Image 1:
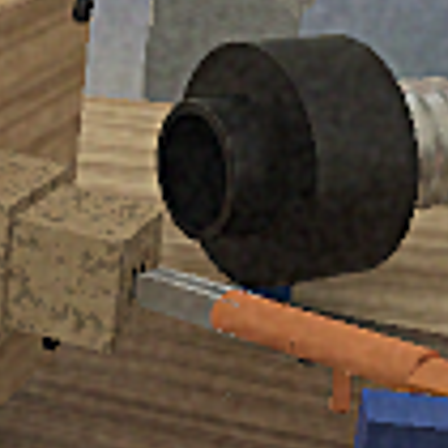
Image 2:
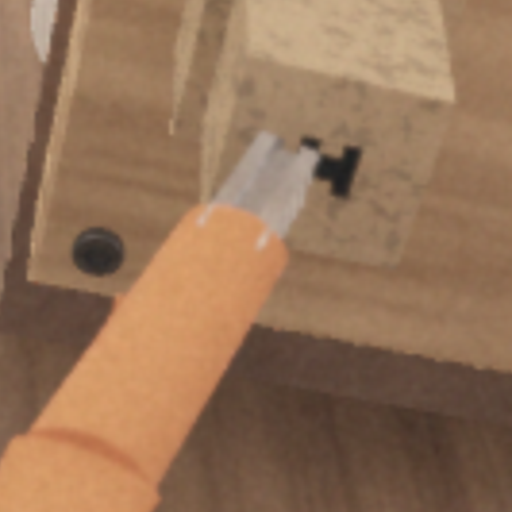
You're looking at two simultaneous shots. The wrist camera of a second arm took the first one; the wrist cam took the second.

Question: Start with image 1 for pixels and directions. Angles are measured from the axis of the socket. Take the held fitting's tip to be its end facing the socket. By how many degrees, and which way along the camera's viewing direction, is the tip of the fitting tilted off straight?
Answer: 18° away from the camera

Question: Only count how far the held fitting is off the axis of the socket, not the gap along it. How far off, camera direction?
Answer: 3 mm too close to the camera.

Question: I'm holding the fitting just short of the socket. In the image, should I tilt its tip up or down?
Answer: Down

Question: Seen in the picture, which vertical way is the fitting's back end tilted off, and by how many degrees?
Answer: Down, 3°
